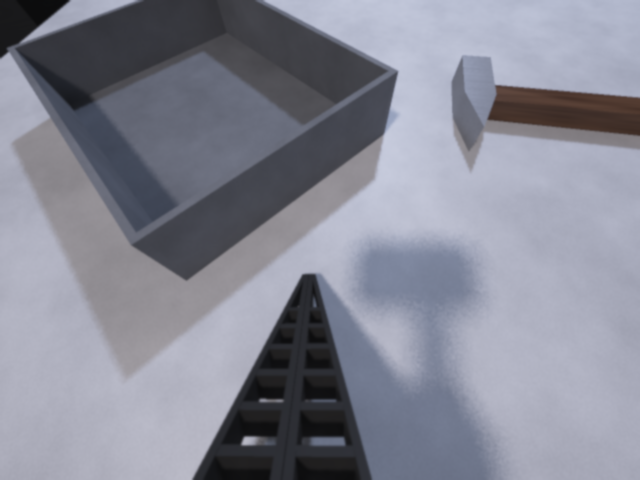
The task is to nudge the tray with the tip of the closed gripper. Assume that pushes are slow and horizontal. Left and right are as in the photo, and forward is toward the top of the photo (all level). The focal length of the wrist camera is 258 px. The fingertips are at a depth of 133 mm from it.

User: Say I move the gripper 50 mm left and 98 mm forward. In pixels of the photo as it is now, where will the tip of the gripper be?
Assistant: [241, 145]

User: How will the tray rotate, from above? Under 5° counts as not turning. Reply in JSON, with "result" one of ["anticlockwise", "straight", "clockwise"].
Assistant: {"result": "straight"}
